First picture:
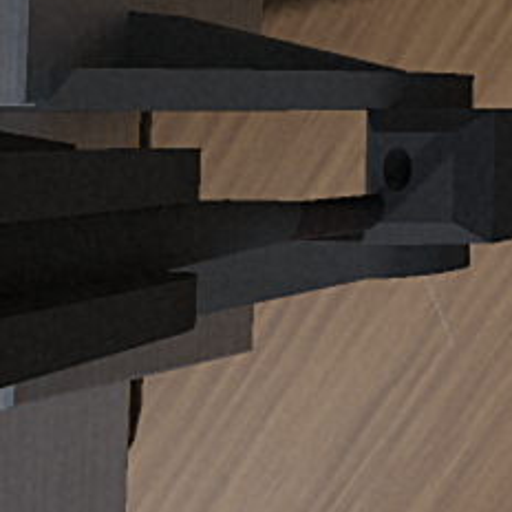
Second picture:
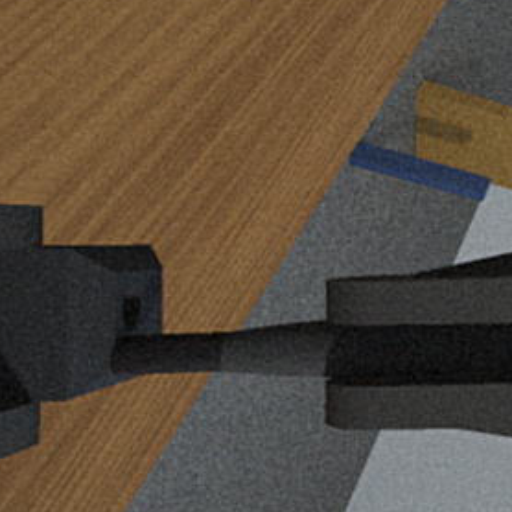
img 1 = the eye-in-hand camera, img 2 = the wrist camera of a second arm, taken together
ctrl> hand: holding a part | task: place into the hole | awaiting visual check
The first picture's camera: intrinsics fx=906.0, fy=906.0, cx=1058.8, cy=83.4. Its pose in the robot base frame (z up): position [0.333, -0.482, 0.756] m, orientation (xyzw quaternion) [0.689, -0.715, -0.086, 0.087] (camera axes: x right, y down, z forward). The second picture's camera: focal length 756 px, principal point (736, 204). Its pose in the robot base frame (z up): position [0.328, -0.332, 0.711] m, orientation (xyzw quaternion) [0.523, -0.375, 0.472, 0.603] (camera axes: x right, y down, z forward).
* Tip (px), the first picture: (372, 211)
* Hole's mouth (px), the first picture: (397, 169)
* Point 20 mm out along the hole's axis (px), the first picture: (210, 184)
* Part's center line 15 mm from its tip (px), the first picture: (227, 229)
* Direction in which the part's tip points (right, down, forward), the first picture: [0.04, 0.05, 1.00]
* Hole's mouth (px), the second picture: (131, 308)
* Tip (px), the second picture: (119, 355)
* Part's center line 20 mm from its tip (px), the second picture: (342, 347)
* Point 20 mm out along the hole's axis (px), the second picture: (351, 303)
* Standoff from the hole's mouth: 0 mm
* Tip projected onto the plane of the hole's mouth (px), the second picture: (116, 355)
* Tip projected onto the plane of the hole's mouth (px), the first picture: (373, 211)
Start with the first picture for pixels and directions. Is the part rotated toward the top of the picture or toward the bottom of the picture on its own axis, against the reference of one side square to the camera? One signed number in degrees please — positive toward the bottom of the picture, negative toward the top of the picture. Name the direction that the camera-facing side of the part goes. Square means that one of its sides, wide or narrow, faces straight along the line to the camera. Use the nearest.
+32.7
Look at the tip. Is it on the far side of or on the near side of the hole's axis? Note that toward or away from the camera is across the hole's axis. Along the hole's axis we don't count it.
Far side
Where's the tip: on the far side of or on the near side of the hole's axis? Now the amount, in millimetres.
3 mm to the far side
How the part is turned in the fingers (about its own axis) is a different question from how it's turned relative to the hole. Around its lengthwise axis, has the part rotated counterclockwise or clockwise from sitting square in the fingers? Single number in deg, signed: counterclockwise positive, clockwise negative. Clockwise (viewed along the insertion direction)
-26.1
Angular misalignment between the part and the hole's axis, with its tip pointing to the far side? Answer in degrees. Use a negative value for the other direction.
-2.5
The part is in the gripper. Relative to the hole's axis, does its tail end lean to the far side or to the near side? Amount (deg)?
2.5° to the far side
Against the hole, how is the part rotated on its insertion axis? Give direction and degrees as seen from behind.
Clockwise 26.1°
